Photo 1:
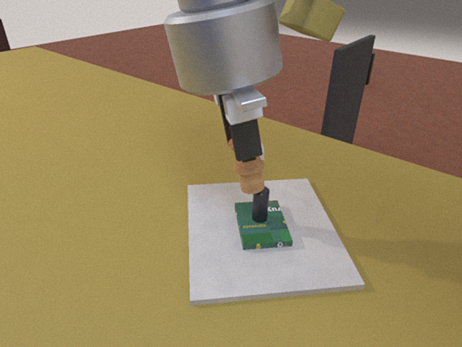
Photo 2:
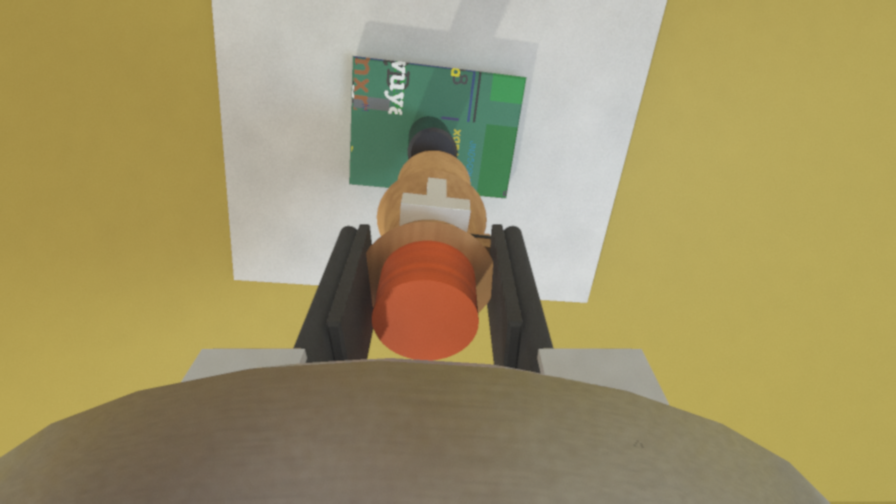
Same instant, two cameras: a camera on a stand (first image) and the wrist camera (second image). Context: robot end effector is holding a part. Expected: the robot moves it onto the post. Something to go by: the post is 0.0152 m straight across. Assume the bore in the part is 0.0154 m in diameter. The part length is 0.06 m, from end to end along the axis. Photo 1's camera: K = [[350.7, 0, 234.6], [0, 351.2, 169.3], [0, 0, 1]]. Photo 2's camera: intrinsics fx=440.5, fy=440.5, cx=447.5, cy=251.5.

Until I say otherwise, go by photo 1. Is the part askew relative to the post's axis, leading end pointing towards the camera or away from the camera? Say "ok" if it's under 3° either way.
ok
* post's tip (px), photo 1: [261, 189]

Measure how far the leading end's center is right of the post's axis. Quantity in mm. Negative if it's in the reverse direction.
-8.1

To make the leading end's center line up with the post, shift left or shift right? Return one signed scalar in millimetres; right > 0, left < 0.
8.1
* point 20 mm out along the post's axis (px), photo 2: [436, 168]

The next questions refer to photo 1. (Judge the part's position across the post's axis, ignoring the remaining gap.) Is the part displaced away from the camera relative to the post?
No

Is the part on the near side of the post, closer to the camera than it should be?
Yes
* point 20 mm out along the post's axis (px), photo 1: [262, 171]
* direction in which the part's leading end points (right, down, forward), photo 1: [0.17, 0.85, 0.49]
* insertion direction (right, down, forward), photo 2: [-0.07, -0.39, 0.92]

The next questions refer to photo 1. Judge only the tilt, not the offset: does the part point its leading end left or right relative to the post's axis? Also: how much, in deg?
11.2° right

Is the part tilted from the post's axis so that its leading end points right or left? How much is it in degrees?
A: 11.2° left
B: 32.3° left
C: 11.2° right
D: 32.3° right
C
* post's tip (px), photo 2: [432, 154]
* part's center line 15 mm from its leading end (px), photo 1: [250, 173]
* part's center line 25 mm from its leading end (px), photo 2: [431, 227]
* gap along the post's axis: 3.7 mm
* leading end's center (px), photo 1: [252, 187]
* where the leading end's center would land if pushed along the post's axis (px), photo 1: [252, 190]
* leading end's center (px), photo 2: [434, 185]
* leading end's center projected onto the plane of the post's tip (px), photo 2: [433, 182]
